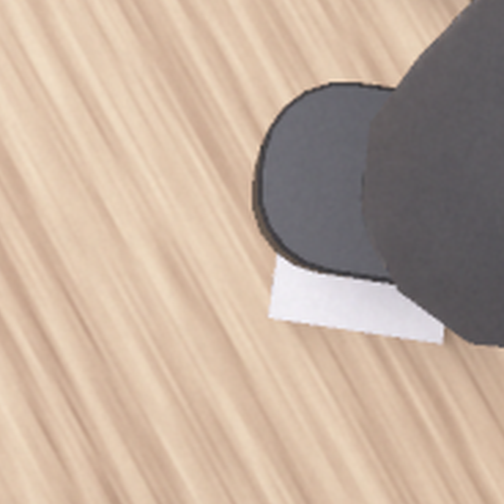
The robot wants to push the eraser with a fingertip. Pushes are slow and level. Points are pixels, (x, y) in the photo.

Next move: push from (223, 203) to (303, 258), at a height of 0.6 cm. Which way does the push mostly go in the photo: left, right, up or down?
right

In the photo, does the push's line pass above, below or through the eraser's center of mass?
Through it

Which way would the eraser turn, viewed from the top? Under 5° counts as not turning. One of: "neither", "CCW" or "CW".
neither
